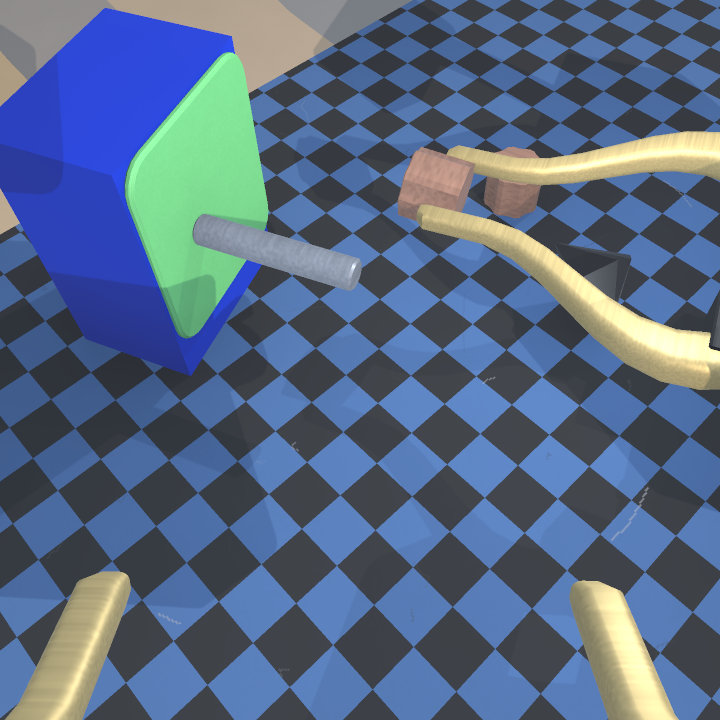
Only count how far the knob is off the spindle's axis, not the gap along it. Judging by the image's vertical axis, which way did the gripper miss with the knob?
Up
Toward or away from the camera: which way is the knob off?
Away from the camera
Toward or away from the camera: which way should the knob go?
Toward the camera
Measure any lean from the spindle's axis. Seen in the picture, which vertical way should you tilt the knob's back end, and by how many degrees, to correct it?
Up, 3°
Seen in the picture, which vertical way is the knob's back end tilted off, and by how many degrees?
Down, 3°
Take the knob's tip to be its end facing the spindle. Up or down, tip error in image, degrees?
Up 3°
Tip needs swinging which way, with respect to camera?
Away from the camera.
